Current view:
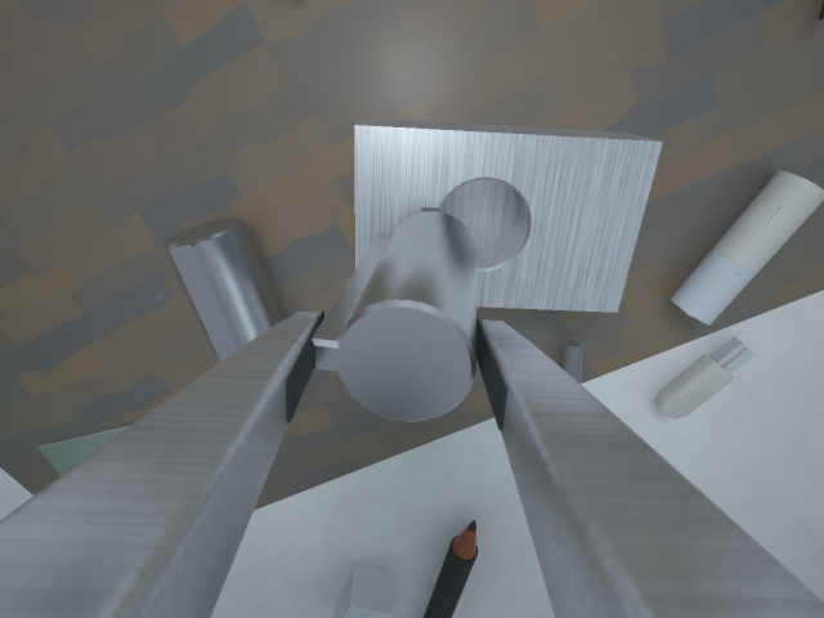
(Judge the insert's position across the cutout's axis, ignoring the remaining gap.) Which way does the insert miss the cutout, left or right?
left
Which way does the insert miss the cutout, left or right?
left
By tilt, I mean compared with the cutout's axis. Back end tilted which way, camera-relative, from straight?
Toward the camera.
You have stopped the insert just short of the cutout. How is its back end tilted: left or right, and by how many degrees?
Left, 6.9°
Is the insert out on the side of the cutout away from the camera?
Yes
